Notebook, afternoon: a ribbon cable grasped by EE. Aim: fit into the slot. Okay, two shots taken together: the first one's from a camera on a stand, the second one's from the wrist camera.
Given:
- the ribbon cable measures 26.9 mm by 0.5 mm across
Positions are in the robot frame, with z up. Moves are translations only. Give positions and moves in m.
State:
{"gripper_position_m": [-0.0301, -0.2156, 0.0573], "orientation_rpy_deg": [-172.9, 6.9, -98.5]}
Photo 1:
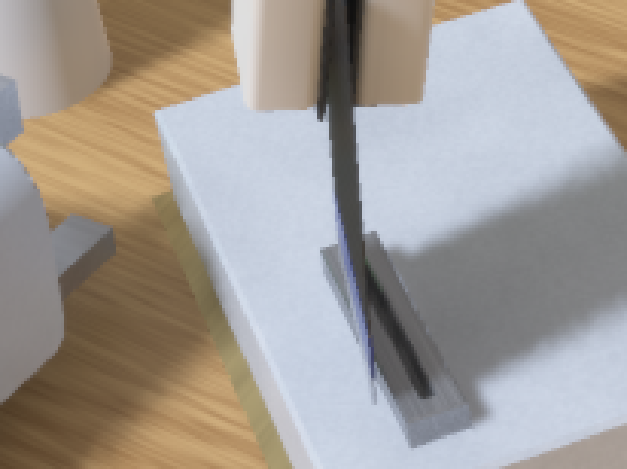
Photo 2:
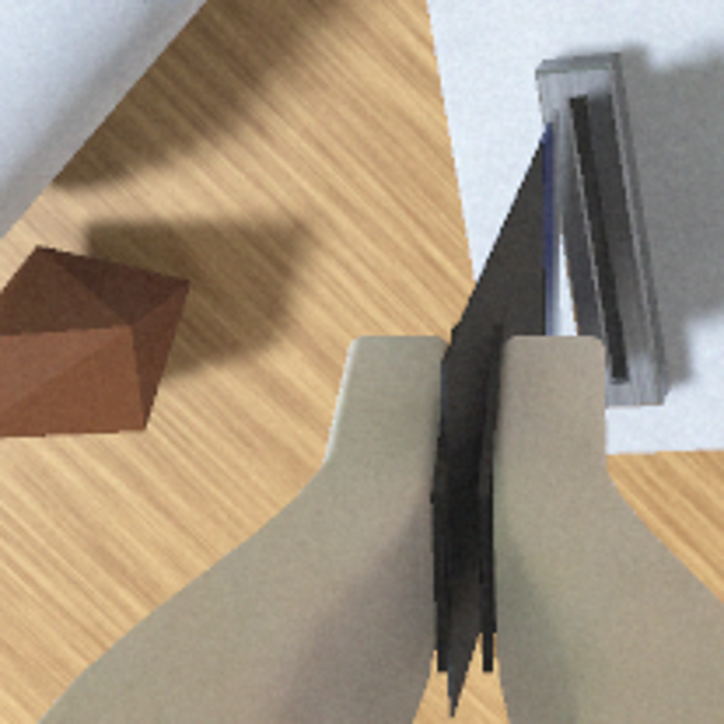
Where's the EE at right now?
[-0.0301, -0.2156, 0.0573]
